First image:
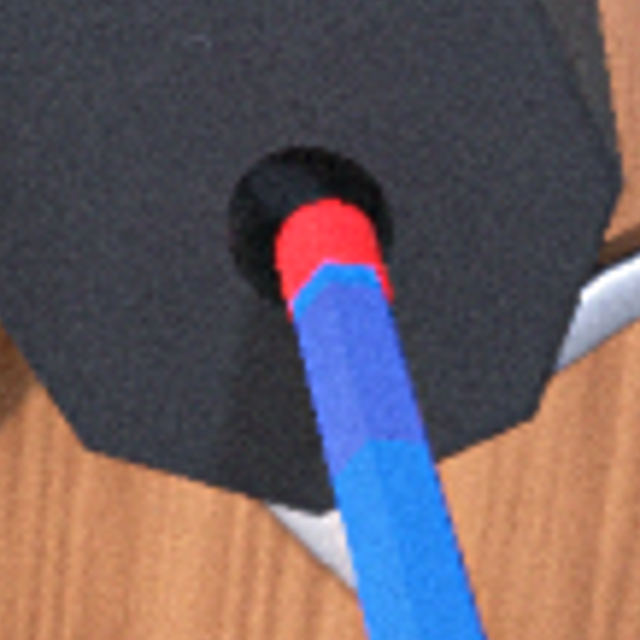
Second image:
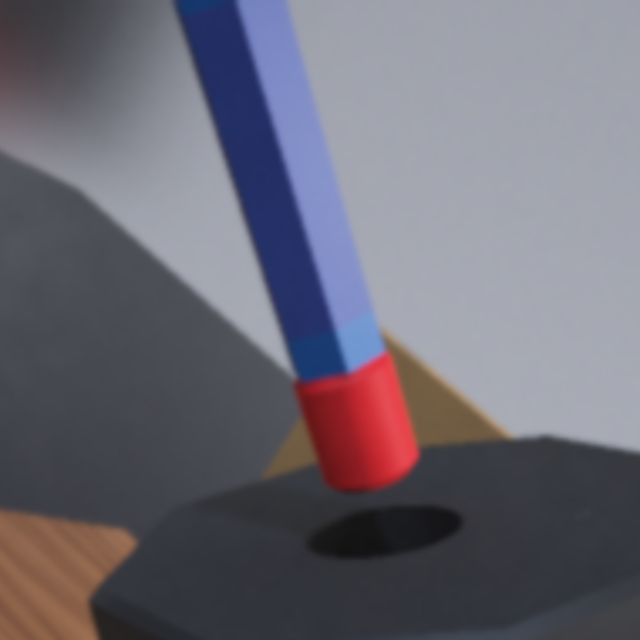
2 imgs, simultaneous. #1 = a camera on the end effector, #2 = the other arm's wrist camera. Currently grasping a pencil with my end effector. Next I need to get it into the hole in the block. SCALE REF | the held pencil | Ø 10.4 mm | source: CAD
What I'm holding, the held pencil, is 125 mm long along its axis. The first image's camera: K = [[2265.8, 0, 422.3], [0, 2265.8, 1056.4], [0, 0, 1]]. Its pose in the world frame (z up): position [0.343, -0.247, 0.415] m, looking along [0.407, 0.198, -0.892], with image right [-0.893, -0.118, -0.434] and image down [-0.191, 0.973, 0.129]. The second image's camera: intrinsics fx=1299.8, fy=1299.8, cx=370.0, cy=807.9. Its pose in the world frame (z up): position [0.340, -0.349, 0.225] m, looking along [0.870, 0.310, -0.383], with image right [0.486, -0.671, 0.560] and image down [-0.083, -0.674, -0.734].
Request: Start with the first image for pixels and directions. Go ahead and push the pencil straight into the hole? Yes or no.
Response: No. Swing the pencil's back end 10° left and 3° toward the camera, pivoting on its leading end. Then guide it straight in.
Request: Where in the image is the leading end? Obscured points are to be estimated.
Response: (325, 246)
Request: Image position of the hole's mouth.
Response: (309, 230)
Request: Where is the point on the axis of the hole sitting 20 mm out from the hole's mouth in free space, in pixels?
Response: (300, 313)
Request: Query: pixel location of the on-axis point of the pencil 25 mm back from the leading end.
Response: (358, 369)
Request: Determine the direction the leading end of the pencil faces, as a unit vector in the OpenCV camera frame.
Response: [-0.15, -0.72, 0.68]
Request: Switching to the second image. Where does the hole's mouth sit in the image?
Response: (383, 530)
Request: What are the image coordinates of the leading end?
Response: (372, 475)
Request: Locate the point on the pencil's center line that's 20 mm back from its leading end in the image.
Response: (315, 287)
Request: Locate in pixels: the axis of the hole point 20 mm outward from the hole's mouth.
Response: (358, 344)
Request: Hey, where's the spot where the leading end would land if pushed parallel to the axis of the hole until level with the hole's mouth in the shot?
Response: (381, 537)
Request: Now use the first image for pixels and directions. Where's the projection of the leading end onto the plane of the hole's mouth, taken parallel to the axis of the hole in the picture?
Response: (328, 219)
